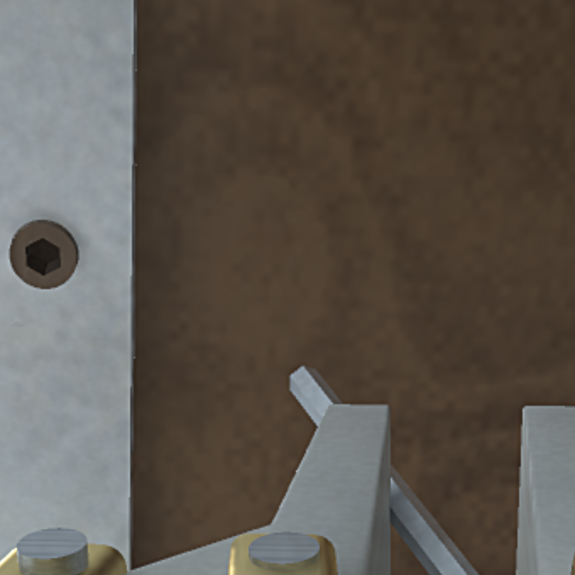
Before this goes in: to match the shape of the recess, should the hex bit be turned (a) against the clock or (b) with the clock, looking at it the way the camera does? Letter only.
b
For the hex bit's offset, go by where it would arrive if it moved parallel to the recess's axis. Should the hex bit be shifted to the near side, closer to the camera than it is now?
Yes
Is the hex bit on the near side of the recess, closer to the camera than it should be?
No
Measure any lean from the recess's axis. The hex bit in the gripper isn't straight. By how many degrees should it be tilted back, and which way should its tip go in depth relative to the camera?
7°, tip away from the camera
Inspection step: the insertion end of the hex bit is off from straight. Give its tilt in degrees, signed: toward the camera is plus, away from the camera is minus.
7°
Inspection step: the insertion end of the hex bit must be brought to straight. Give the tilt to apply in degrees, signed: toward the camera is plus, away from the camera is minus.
-7°
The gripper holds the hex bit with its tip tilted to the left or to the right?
The tip is tilted to the left.
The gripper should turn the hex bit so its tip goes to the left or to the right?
So the tip goes to the right.
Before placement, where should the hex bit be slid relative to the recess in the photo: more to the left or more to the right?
It should be slid more to the left.
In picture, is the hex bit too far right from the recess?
Yes
